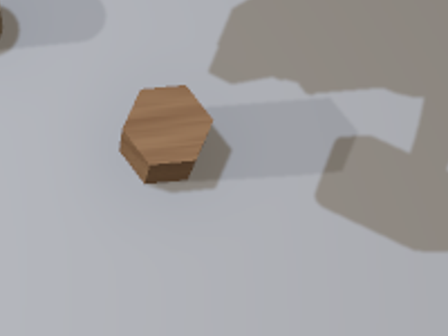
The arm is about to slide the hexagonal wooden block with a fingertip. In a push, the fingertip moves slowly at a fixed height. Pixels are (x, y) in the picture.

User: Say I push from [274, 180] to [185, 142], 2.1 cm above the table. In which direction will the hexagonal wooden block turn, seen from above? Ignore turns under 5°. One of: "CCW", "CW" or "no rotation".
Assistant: no rotation

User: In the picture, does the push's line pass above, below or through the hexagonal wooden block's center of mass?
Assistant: Through it

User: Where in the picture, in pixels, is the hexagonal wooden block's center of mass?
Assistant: [164, 135]
